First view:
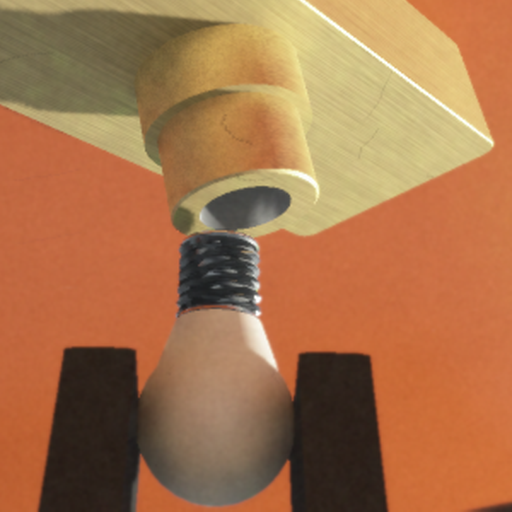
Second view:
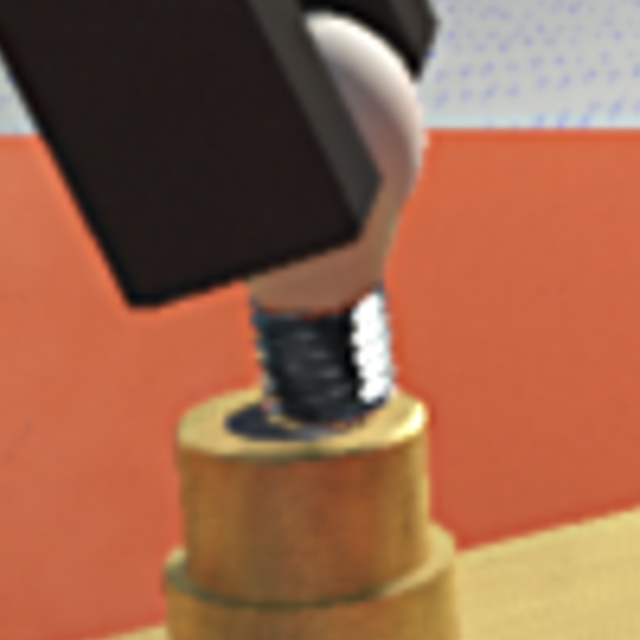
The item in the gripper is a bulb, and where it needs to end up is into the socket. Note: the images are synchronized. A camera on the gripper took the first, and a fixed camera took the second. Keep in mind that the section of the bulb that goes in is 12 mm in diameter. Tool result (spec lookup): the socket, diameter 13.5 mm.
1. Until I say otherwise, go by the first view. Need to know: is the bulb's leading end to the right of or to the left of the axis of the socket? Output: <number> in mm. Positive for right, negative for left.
-5
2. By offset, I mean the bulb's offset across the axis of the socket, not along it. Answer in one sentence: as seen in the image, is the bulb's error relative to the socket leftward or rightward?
Its error is leftward.
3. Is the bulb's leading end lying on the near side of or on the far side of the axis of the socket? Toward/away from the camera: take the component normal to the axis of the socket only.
far side
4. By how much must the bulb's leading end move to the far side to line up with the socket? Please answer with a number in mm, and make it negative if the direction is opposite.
-3
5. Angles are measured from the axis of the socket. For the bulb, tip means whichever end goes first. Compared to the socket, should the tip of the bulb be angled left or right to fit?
Left.
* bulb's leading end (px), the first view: (219, 244)
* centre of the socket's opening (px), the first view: (245, 209)
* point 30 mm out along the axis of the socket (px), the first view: (290, 414)
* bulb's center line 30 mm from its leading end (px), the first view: (214, 457)
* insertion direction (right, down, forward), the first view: [-0.18, -0.83, 0.52]
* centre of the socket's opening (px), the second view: (298, 417)
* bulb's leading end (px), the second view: (328, 398)
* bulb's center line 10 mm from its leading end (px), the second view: (317, 297)
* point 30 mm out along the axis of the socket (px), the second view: (274, 87)
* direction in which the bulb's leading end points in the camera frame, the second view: [0.07, 0.91, 0.40]
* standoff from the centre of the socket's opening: 3 mm
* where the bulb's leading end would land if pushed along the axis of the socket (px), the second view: (331, 433)
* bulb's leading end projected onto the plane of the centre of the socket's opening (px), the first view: (215, 225)
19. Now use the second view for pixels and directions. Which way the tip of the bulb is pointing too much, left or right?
It points too much to the right.
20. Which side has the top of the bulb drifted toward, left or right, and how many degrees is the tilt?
Left, 2°
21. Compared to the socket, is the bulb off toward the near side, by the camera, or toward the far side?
Toward the near side, 5 mm.
